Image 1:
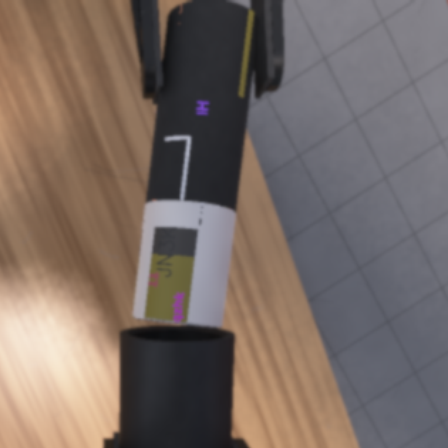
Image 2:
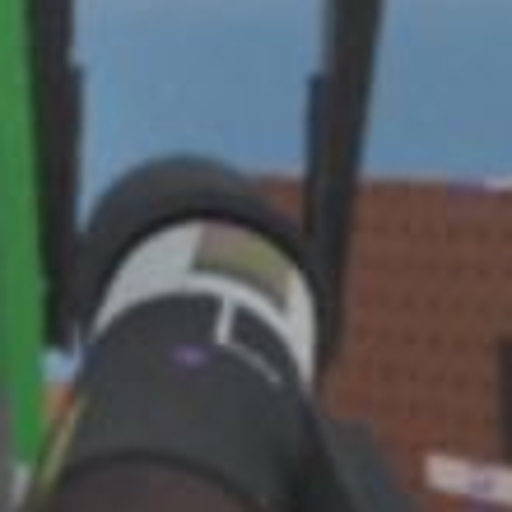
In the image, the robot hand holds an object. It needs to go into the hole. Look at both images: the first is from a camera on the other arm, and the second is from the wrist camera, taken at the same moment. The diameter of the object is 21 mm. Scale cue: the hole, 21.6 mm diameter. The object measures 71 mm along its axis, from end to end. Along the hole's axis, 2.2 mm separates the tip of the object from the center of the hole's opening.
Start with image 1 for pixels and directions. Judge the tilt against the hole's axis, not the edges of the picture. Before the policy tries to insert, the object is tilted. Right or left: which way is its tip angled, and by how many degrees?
Left, 5.8 degrees

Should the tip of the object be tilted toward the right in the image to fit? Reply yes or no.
yes

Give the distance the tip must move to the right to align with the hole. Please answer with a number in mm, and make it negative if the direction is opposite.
0.1

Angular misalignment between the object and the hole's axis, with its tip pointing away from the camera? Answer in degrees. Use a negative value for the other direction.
-8.1

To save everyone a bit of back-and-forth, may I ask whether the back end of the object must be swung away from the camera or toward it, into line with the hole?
Toward
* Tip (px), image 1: [176, 323]
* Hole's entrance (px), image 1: [176, 333]
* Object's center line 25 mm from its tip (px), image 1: [189, 216]
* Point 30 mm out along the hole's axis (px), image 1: [179, 201]
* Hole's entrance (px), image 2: [206, 319]
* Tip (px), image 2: [209, 324]
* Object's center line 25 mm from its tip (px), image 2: [191, 398]
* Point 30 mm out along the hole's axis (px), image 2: [226, 368]
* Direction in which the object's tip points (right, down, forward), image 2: [0.16, -0.15, 0.98]
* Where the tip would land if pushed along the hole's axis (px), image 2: [207, 321]
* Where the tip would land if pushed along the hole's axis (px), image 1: [176, 333]

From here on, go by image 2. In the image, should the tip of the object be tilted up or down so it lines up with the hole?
down

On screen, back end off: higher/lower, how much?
Lower, 7.2°
